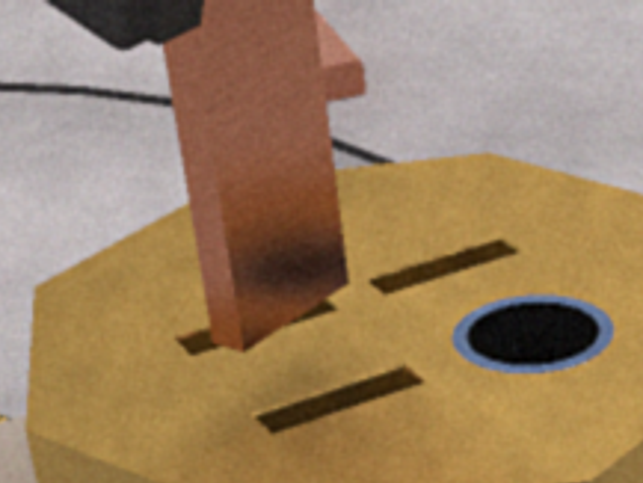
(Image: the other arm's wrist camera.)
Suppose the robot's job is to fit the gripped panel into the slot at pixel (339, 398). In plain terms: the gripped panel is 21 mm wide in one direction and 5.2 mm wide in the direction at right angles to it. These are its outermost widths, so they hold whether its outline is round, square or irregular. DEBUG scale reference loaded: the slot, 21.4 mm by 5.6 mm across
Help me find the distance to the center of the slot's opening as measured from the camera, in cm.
30.0 cm
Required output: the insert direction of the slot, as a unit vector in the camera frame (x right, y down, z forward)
[0.05, 0.79, 0.61]
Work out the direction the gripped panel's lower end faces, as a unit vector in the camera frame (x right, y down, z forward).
[0.06, 0.79, 0.62]
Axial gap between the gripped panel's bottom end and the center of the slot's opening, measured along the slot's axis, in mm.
7.2 mm
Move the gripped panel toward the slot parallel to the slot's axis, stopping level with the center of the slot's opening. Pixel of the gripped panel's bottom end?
[289, 363]
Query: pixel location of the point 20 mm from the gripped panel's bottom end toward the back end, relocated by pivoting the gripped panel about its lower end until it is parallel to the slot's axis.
[262, 169]
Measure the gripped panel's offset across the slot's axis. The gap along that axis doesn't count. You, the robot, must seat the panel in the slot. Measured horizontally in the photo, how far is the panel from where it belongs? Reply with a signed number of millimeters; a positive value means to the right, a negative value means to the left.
-5.8 mm
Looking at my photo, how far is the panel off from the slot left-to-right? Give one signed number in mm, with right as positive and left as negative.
-5.8 mm
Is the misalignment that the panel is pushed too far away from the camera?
Yes
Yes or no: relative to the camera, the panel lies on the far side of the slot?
Yes
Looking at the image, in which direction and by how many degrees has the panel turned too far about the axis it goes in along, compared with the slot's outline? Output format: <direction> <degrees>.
counterclockwise 24
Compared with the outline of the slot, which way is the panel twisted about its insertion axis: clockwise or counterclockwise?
It's twisted counterclockwise.
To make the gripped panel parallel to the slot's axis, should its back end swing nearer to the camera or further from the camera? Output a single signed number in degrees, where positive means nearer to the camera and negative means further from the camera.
0
